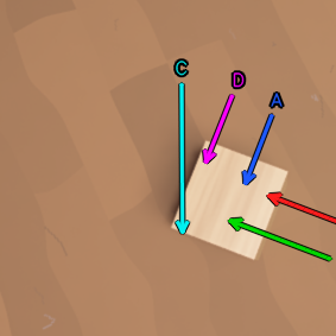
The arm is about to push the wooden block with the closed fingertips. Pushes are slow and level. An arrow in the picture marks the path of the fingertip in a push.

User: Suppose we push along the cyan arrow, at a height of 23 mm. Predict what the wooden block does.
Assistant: It slides, and turns counterclockwise by about 20° (seen from above).
